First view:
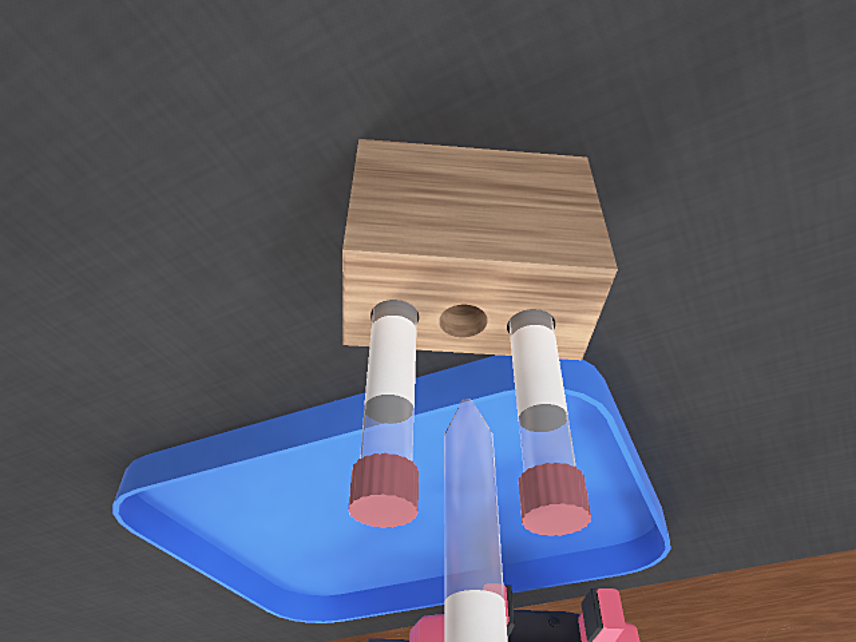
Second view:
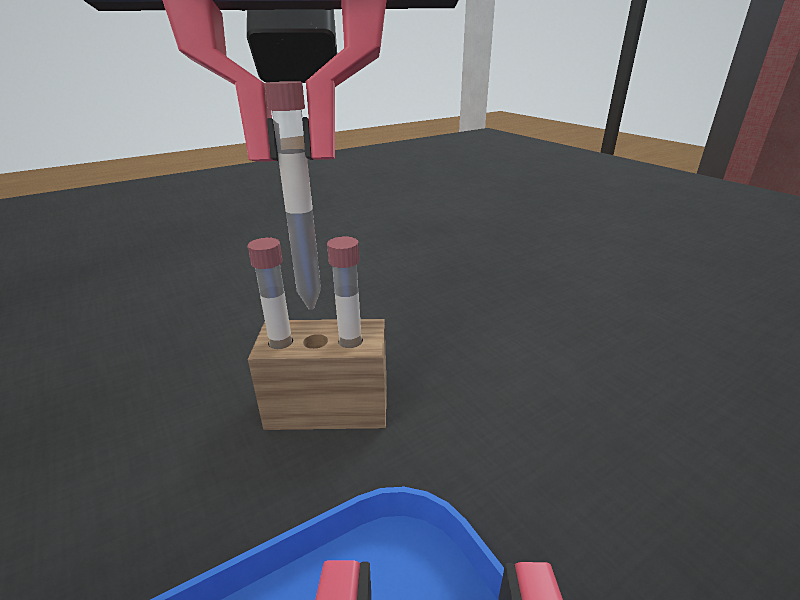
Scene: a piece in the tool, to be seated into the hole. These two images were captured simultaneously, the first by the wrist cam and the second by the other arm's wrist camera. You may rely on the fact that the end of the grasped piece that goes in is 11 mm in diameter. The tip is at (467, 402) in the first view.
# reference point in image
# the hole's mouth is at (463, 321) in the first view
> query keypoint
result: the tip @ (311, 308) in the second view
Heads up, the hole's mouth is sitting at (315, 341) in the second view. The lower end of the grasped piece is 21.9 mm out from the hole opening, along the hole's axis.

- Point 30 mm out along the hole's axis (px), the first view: (466, 420)
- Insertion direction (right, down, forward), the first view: [0.01, -0.73, 0.69]

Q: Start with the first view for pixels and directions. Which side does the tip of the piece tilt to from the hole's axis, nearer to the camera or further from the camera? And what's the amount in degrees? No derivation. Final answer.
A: 2.4 deg further

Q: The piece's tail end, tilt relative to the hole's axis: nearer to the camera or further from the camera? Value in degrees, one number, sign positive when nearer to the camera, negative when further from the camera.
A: 2.4
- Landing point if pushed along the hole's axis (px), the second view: (316, 346)
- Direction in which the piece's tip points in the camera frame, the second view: [0.02, 0.88, 0.47]
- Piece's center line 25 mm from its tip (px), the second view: (305, 258)
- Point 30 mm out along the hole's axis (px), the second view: (308, 288)
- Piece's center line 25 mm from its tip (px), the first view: (470, 496)
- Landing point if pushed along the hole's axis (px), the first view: (464, 332)

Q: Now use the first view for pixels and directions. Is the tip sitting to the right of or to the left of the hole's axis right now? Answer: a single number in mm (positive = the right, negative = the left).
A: 0.2

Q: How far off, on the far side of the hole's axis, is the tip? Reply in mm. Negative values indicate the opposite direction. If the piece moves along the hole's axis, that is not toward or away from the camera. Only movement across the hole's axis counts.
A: 4.4
